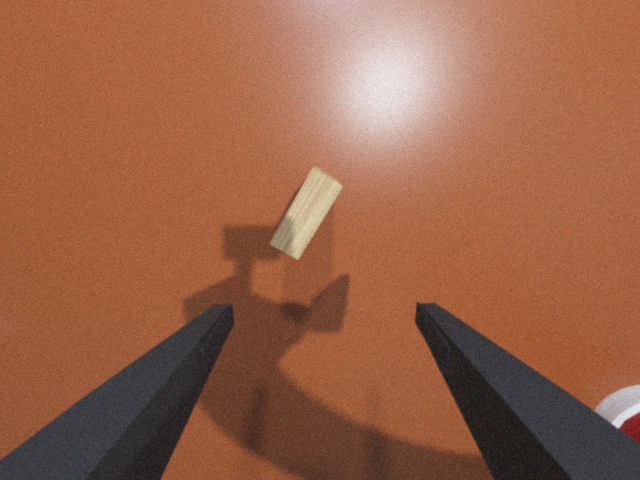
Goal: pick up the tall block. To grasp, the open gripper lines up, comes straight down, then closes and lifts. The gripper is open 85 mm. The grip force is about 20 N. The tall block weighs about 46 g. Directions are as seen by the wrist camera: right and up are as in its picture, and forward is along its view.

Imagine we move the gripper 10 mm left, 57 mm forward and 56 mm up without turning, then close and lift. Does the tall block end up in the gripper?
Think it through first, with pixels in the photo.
Open fingertips: (245, 207) and (370, 205)
Their height above the table: 49 mm
Way in: clear.
The fingers overlap it by 30 mm from their tips.
Width at the pads: 31 mm
Once gripped, the pads press on it head-on.
Weight: about 46 g
Center of mass: (308, 205), 1 mm horizontally from the middle of where it's gripped
The pads can hold that.
Answer: Yes.

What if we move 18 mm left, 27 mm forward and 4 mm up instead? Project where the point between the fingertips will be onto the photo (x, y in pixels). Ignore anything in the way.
(291, 292)

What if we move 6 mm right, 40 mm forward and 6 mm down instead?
(332, 305)

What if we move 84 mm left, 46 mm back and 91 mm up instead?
(43, 48)

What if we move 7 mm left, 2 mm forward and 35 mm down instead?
(309, 386)
